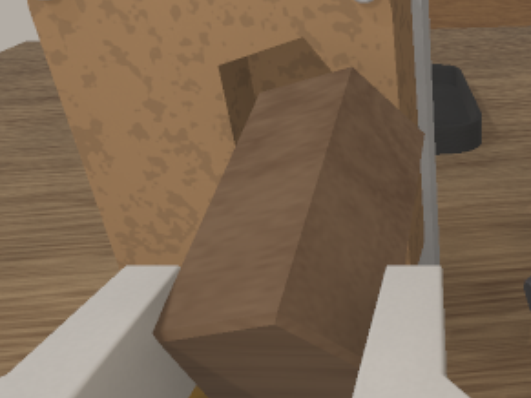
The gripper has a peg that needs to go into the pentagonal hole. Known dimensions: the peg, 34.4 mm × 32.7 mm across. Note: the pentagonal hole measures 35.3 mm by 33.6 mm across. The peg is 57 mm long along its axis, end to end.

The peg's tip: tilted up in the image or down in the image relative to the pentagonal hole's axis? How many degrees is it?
Up, 21°

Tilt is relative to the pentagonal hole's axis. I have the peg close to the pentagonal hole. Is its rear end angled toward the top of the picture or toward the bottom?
Bottom
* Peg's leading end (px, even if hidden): (342, 129)
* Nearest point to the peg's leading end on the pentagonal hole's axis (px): (272, 129)
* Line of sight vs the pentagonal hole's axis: 28°
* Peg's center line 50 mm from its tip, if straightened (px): (248, 251)
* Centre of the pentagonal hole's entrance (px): (290, 112)
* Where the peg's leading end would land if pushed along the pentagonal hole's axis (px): (355, 112)
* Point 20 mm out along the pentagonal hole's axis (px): (256, 144)

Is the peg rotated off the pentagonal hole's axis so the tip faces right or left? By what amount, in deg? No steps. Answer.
Left, 1°

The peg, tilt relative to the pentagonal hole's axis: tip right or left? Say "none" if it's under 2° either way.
none
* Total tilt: 21°
